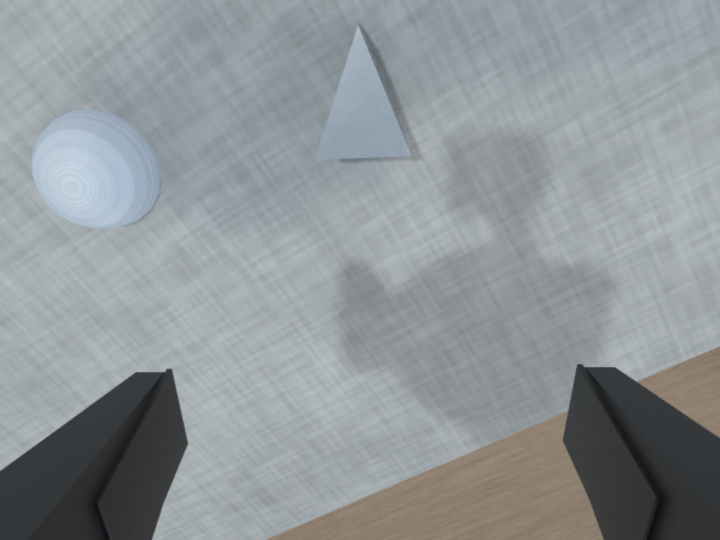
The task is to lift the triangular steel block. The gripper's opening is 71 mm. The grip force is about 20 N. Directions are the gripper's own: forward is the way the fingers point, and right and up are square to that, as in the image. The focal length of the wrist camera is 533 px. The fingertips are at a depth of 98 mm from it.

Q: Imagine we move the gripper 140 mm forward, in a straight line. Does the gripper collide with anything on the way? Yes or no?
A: No
